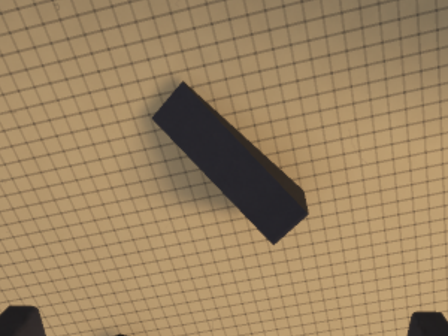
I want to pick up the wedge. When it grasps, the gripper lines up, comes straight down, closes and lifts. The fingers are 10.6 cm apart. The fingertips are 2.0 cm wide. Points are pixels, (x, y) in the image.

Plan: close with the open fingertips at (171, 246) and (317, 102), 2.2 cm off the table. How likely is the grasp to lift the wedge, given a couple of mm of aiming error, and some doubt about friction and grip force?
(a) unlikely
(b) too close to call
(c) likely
b
